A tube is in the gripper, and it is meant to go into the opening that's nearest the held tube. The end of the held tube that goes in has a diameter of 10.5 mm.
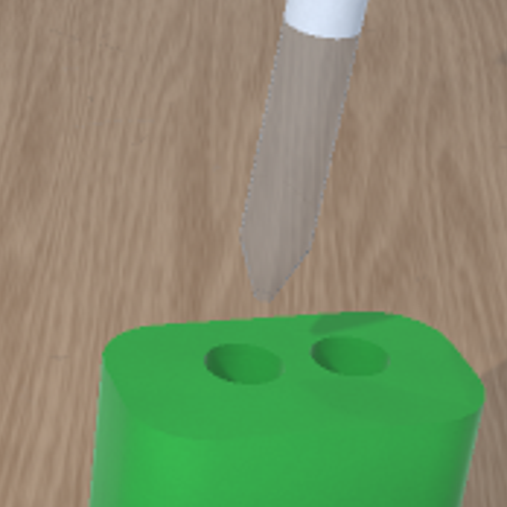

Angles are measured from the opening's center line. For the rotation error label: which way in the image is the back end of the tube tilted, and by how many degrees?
Right, 4°
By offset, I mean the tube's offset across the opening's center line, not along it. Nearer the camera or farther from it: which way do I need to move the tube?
Farther from it.
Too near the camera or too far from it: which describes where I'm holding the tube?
Too near the camera.
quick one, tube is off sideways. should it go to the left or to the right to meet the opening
to the left
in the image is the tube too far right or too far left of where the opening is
too far right
